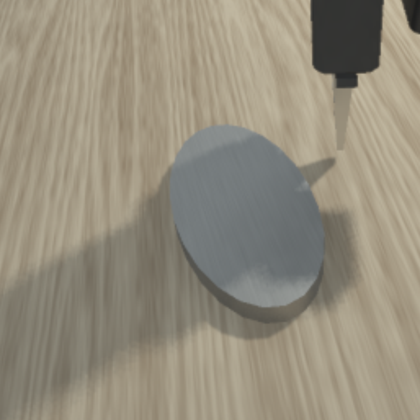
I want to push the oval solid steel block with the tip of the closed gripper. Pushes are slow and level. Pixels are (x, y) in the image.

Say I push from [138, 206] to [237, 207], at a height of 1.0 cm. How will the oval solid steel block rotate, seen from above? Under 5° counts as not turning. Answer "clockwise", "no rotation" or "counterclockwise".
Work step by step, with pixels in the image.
In the image, it goes mostly right.
The center of mass is at [243, 209].
The push's line passes through the center of mass.
Pushing right, through the center of mass, slides it with almost no turn.
Answer: no rotation
